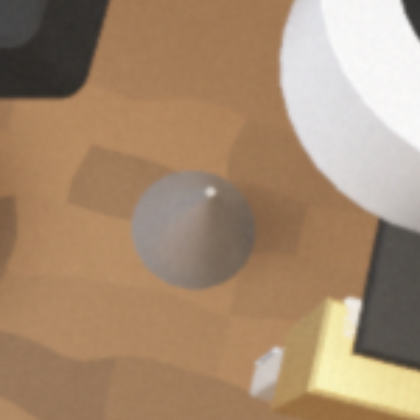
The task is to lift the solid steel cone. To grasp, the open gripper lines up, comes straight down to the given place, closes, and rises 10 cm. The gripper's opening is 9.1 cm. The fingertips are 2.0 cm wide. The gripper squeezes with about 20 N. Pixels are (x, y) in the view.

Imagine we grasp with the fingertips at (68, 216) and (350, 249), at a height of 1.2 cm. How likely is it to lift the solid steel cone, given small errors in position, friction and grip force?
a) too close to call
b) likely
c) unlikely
a
